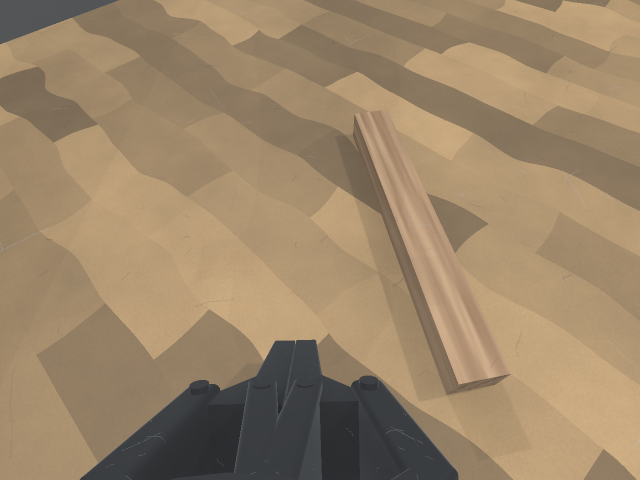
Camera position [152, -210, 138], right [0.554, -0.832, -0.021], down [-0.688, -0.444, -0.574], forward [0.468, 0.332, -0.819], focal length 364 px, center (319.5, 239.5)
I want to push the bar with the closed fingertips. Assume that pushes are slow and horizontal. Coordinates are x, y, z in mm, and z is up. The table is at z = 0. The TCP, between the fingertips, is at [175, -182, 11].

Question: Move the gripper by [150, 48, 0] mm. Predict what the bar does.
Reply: It slides, and turns clockwise by about 15° (seen from above).
